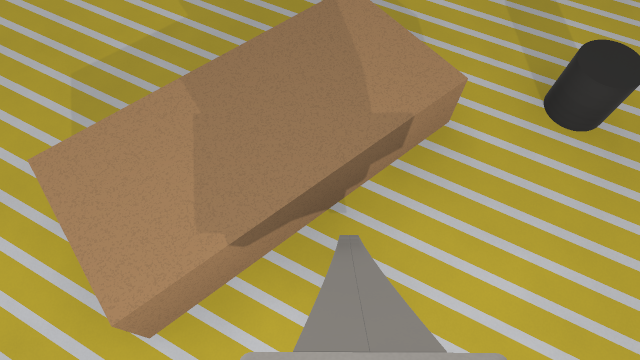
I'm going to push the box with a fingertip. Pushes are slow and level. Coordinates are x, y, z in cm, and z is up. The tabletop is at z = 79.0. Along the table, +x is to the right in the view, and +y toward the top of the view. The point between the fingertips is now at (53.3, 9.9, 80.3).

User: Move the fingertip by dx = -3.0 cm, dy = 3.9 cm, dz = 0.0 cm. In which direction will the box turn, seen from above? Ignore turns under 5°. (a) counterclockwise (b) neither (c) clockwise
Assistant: b
